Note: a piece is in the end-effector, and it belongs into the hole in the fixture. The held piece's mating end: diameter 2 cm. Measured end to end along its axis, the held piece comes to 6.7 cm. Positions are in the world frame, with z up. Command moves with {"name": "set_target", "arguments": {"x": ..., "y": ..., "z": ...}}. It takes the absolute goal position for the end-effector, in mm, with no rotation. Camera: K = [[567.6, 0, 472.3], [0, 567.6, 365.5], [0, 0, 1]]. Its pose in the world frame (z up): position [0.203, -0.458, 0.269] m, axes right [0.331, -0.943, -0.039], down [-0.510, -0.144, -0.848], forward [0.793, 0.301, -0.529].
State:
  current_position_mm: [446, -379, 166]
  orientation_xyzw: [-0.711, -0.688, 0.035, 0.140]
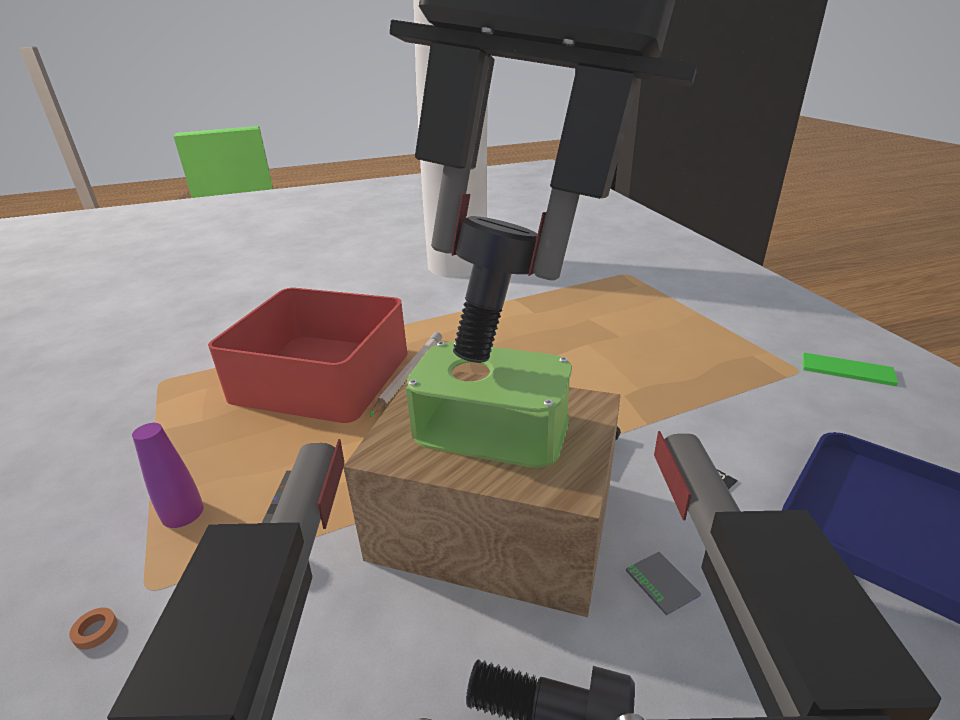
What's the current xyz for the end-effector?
[446, -379, 166]

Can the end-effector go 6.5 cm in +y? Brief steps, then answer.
Now at [446, -379, 166]
Move by [0, 65, 0]
x: 446 + 0 = 446
y: -379 + 65 = -314
z: 166 + 0 = 166
Answer: {"name": "set_target", "arguments": {"x": 446, "y": -314, "z": 166}}
